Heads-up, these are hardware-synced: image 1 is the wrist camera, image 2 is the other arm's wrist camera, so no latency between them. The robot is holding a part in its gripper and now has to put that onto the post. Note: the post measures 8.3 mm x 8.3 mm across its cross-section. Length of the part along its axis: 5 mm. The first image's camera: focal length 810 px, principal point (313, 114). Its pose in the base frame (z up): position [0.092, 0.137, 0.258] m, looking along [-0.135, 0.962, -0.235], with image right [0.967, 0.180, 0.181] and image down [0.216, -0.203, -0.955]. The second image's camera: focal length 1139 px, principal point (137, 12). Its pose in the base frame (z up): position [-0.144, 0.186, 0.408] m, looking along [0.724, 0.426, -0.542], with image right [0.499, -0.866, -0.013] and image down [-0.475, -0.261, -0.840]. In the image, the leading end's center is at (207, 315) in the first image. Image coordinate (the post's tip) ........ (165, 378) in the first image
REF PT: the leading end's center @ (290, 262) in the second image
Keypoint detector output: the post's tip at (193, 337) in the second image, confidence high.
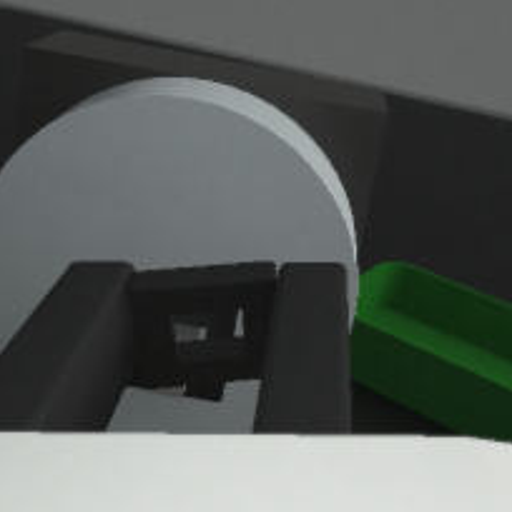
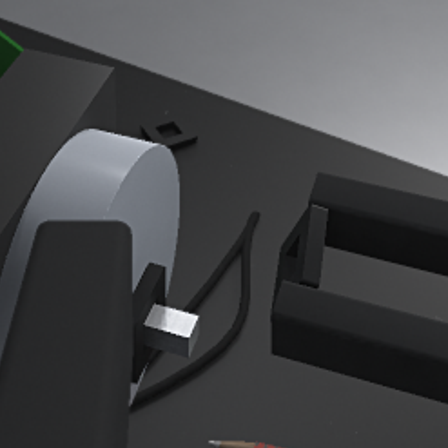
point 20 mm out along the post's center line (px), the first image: (143, 436)
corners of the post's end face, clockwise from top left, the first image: (148, 357), (187, 364), (181, 398), (143, 391)
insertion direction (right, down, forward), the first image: [0.03, -0.23, 0.97]
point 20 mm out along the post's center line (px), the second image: (262, 357)
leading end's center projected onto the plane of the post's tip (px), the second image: (205, 240)
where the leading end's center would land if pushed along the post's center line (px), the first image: (226, 260)

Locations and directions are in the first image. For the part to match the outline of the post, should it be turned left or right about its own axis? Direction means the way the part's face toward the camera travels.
right

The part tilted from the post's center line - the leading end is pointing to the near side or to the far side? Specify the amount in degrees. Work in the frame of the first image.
16 degrees to the near side

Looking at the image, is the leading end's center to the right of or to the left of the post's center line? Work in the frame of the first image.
right

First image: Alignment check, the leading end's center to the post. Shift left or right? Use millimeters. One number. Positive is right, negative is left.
-3.6

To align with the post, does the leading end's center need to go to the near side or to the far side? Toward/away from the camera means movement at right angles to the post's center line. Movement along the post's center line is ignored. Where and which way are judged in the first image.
far side

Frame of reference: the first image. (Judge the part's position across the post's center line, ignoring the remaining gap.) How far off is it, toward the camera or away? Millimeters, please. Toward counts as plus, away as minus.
+30.2 mm

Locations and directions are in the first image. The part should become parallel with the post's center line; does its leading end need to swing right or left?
right

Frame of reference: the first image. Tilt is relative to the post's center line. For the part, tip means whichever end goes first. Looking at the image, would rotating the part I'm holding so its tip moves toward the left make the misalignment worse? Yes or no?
Yes

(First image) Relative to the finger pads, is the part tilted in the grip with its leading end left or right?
left

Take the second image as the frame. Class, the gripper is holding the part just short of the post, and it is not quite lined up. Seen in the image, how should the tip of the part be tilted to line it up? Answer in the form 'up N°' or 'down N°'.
down 3°

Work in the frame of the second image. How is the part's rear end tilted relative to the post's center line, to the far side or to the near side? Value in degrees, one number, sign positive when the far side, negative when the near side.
21

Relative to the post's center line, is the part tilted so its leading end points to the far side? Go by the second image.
no
